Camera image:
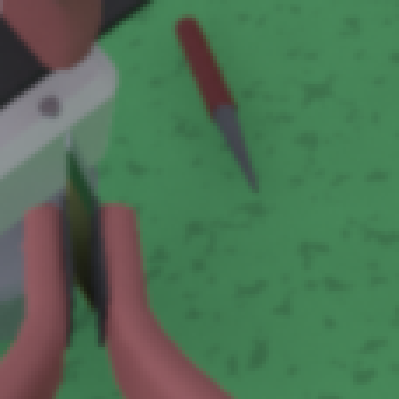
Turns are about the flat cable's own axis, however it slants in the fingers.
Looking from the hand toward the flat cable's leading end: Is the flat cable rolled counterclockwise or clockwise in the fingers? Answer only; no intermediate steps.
counterclockwise

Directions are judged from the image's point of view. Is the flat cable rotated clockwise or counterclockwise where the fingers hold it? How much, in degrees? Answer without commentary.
counterclockwise, 24 deg

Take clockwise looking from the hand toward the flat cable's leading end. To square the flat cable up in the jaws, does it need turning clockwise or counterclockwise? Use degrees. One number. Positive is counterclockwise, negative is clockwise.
-24
